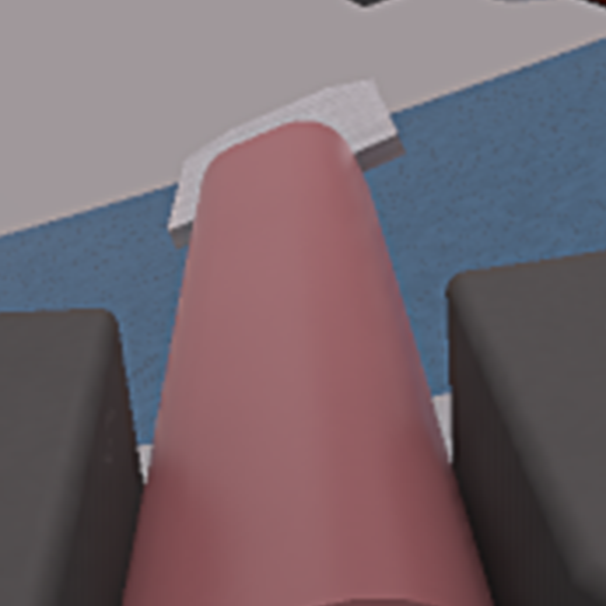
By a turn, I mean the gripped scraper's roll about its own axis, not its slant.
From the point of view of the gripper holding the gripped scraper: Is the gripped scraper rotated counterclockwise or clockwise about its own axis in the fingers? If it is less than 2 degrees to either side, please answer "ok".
counterclockwise
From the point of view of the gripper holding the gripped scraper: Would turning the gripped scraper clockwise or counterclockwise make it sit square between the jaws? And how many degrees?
18 degrees clockwise
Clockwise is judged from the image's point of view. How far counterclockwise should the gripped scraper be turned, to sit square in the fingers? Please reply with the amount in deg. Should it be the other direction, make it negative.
-18
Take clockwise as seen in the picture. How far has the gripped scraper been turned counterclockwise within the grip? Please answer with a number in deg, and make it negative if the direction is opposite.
18
